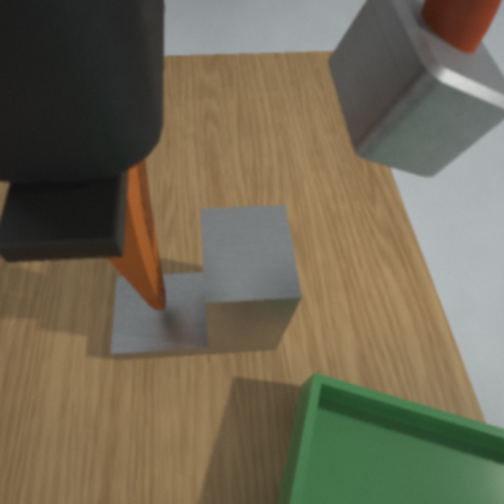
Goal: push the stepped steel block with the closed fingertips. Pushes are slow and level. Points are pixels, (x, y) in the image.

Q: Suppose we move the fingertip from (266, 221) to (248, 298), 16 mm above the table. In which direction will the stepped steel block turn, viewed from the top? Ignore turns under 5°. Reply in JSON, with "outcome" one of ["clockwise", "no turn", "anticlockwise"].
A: {"outcome": "clockwise"}
